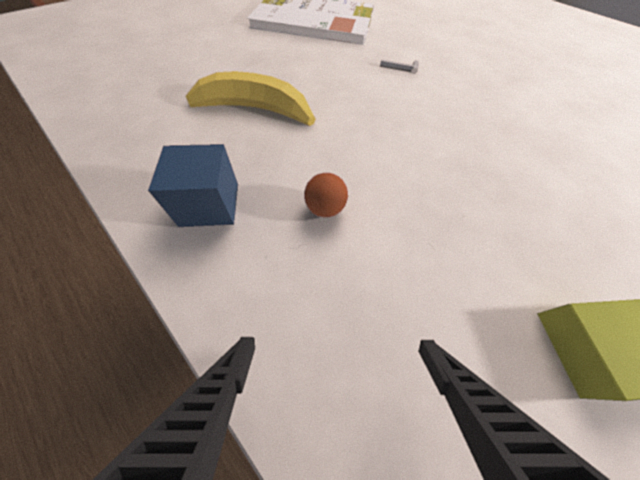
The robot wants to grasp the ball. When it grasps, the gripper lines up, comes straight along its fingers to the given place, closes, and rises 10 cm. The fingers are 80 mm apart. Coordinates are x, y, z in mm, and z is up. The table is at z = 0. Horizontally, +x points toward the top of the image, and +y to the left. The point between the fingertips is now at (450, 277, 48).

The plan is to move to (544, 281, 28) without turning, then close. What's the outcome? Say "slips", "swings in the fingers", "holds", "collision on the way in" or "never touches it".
never touches it
